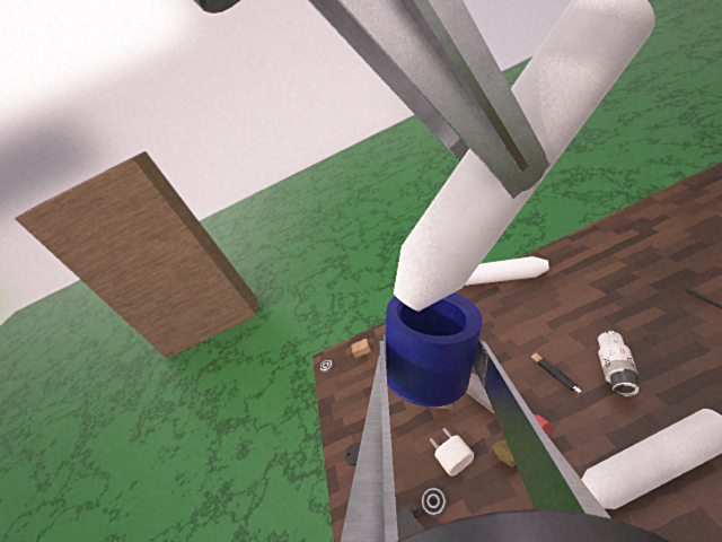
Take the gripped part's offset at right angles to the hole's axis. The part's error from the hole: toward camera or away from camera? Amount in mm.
Toward camera, 12.1 mm.
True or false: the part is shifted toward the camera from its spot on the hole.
True
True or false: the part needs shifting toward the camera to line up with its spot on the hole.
False
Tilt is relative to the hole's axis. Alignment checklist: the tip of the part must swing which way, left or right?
right
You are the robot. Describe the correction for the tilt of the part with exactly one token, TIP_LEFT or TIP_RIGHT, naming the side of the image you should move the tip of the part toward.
TIP_RIGHT
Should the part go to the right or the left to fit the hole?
It should go to the right.
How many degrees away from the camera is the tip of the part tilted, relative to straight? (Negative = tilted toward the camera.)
-24.7°
